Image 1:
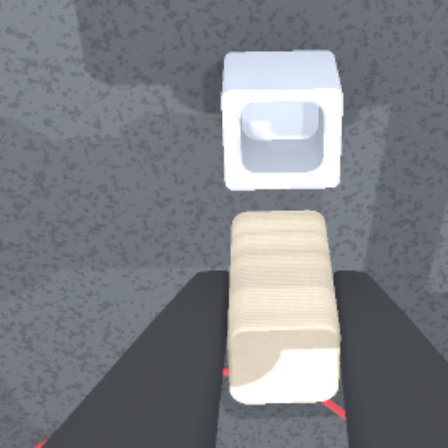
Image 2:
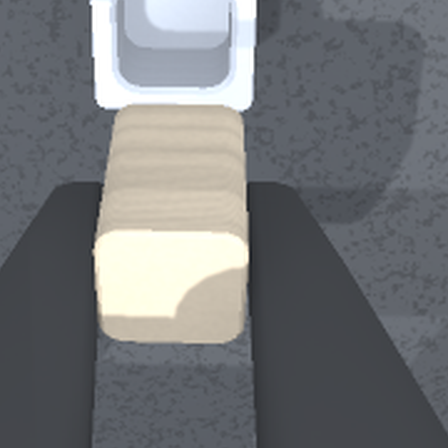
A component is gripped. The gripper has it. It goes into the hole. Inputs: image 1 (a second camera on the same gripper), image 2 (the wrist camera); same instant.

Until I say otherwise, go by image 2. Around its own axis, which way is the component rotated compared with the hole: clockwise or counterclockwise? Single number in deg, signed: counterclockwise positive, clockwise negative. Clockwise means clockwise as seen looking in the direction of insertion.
0

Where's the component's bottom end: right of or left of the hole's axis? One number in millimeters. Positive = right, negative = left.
+2

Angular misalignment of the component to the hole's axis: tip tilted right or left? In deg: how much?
0 degrees
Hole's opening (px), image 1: (282, 141)
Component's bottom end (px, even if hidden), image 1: (278, 245)
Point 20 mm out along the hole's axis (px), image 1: (286, 204)
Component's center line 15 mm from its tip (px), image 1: (282, 316)
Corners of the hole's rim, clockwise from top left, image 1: (239, 105), (325, 104), (323, 174), (241, 176)
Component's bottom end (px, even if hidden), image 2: (178, 155)
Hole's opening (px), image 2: (173, 40)
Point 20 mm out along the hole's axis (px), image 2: (167, 113)
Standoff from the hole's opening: 30 mm
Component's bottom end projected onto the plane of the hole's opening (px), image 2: (185, 38)
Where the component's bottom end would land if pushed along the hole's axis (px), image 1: (273, 143)
